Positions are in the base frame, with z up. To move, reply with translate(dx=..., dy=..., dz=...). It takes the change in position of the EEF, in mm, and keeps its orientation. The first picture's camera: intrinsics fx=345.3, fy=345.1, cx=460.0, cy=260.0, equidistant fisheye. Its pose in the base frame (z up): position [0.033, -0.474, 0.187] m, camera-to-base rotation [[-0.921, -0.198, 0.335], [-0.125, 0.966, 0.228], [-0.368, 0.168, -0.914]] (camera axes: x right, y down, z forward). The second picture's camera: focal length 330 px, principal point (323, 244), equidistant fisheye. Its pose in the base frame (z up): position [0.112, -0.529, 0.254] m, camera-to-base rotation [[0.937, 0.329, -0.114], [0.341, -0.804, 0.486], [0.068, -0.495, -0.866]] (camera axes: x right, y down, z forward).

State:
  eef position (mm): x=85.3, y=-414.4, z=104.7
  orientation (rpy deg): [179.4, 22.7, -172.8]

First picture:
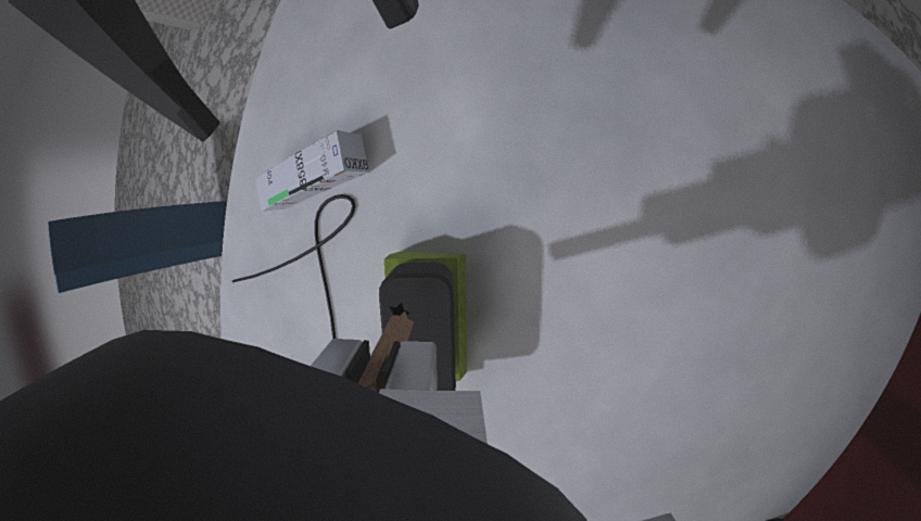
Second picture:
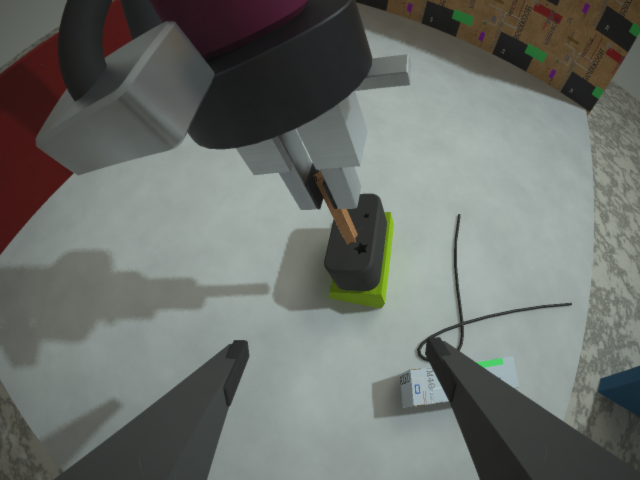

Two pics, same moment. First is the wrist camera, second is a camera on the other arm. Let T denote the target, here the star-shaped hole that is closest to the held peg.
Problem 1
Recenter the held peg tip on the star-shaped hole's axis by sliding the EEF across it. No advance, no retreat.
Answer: translate(dx=3.3, dy=1.3, dz=1.4)
